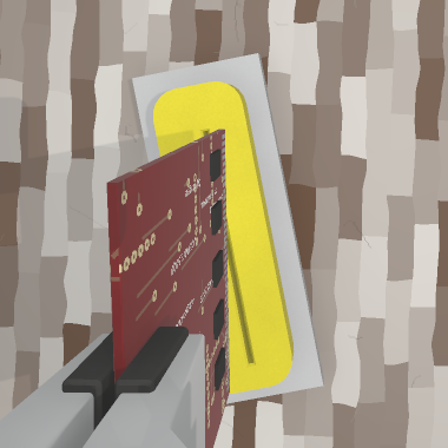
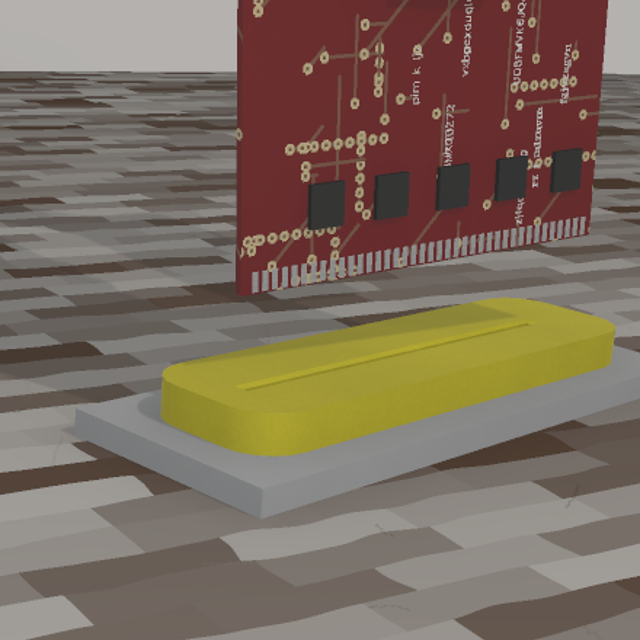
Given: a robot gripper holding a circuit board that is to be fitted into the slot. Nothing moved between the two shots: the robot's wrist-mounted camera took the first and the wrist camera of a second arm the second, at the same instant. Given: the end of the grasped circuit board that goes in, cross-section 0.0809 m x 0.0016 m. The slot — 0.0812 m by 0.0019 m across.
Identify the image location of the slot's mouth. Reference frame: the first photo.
(227, 247)
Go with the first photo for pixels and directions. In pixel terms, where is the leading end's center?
(225, 262)
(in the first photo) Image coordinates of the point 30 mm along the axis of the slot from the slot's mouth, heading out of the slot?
(202, 282)
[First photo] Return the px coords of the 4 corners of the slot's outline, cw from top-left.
(203, 135), (208, 134), (252, 359), (247, 360)
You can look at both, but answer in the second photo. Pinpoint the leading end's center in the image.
(425, 262)
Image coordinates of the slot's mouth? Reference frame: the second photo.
(401, 351)
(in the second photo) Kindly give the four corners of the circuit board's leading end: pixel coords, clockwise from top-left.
(244, 293), (576, 234), (582, 236), (250, 295)
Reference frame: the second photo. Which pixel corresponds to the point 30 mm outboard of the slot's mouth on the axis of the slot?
(415, 192)
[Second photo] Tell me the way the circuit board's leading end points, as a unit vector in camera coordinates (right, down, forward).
[-0.02, 0.95, 0.32]
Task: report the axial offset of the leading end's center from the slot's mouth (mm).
17.6 mm
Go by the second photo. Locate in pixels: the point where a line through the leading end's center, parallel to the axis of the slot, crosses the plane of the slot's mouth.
(417, 355)
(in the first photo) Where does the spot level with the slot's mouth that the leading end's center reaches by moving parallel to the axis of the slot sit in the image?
(237, 244)
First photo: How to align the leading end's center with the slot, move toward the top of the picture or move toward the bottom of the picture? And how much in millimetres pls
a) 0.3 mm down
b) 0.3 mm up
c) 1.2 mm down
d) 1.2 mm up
c
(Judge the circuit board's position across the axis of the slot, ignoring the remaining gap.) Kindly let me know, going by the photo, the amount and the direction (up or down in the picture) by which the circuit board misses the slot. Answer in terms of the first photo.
Up, 1.2 mm
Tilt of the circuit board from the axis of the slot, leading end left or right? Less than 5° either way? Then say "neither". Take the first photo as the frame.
neither
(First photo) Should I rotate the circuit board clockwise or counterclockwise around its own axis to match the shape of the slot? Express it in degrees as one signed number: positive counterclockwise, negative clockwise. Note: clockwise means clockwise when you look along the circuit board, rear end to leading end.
11
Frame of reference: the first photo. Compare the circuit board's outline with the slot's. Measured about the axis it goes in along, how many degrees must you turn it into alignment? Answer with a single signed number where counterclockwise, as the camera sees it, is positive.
+11 degrees
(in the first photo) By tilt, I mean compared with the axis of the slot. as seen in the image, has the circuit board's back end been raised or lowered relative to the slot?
it's been lowered.
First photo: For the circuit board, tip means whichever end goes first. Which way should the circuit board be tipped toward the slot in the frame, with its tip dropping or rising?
dropping
